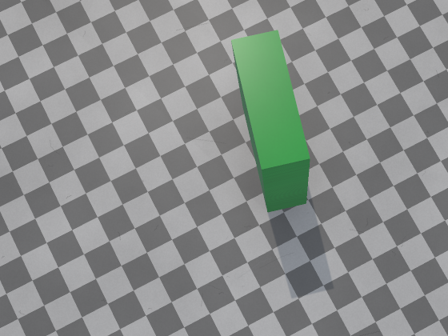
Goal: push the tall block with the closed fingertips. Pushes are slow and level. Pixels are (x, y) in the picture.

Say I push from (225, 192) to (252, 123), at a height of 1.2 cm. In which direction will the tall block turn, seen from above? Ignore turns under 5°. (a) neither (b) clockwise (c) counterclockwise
b
